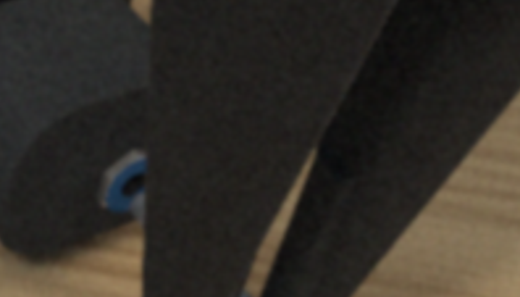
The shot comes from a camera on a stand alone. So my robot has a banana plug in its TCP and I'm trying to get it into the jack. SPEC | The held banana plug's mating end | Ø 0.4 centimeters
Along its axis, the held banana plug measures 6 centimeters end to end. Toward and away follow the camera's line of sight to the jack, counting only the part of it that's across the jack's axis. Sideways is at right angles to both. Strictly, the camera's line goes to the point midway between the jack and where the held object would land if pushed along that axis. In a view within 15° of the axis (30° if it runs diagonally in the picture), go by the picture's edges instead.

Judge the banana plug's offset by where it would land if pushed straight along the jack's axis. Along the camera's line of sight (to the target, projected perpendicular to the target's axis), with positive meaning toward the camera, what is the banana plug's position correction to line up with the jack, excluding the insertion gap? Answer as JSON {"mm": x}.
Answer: {"mm": 1.9}

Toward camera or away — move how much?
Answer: 1.9 mm toward the camera.

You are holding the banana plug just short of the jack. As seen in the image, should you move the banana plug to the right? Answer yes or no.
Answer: Yes
